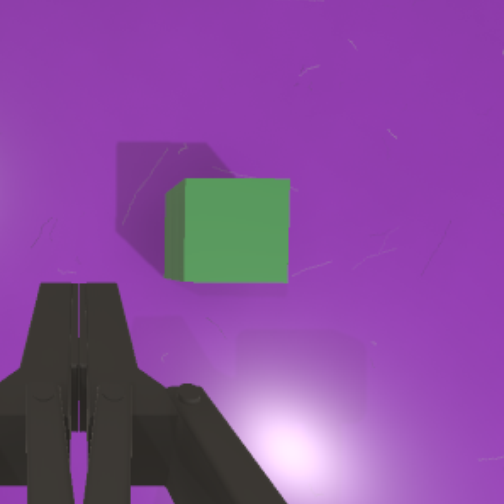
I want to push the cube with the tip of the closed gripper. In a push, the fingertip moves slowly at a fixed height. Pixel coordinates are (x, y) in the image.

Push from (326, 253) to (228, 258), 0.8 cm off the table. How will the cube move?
It slides, and turns clockwise by about 25° (seen from above).
